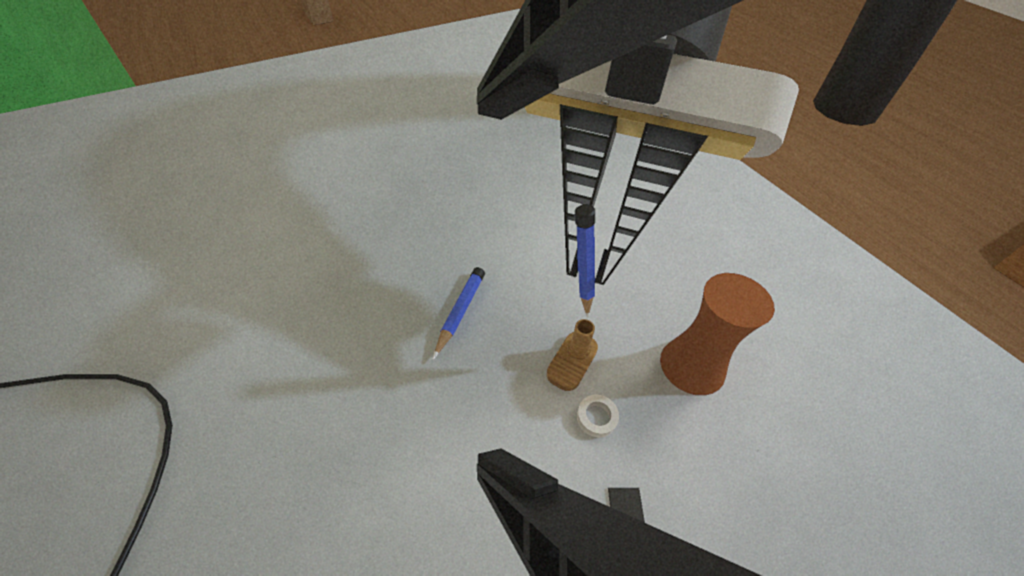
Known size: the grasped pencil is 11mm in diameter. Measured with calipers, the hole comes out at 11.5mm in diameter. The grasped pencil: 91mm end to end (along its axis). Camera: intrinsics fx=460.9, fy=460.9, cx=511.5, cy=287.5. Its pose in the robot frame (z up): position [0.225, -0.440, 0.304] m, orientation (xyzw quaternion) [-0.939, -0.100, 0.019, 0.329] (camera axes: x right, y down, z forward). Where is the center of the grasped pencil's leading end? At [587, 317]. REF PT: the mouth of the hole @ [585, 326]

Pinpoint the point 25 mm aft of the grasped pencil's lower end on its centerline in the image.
[586, 292]
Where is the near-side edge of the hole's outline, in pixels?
[583, 333]
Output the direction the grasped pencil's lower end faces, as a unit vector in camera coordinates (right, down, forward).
[0.14, 0.66, 0.74]
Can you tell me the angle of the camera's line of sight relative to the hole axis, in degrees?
35
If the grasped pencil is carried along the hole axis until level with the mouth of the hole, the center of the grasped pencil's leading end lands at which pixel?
[583, 330]
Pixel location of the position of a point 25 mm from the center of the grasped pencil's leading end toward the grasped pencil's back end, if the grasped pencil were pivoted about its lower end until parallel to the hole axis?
[593, 294]
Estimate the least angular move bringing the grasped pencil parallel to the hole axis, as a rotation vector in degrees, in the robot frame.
[1, 10, 0]
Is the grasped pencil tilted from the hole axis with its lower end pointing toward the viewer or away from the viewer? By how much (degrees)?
0°
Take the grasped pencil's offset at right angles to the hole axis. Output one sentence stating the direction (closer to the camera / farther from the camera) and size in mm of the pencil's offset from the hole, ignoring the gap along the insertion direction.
The pencil is 3.0 mm closer to the camera.
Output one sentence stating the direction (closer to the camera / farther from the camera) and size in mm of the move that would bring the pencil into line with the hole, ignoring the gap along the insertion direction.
Move it 3.0 mm farther from the camera.
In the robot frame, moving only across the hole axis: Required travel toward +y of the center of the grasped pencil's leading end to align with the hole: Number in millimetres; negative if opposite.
3.0
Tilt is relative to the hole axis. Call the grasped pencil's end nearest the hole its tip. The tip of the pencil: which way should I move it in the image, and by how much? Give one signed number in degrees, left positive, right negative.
10°
